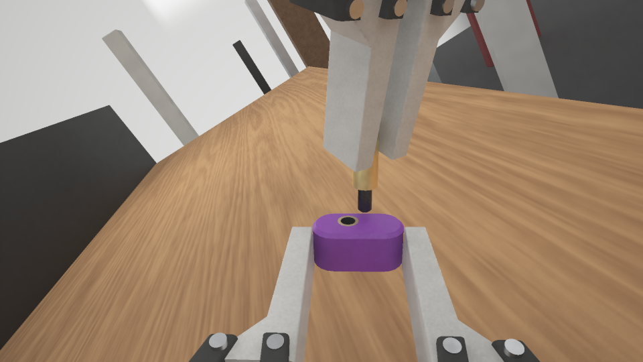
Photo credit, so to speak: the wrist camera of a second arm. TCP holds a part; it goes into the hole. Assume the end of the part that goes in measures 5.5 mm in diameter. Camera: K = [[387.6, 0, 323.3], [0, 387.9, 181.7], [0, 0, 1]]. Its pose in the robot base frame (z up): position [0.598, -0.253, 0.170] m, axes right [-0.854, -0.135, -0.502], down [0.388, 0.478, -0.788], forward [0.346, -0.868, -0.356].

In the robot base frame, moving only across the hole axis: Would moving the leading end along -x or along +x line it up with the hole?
+x
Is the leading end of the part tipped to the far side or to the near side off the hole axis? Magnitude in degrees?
0 deg
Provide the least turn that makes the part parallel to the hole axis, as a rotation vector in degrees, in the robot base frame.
[0, 0, 0]
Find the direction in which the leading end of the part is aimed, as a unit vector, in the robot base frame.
[0.47, 0.07, -0.88]
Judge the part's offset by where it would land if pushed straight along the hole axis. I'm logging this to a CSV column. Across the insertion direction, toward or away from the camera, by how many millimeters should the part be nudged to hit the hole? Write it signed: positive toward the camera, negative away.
5.6
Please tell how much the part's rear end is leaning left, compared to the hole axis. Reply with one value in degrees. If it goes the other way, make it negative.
0
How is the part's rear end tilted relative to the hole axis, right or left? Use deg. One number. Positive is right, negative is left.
0
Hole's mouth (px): (348, 220)
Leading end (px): (364, 210)
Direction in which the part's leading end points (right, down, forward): [0.03, 0.91, 0.41]
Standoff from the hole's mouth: 1.6 mm
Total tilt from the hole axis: 0 deg
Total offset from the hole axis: 8.6 mm
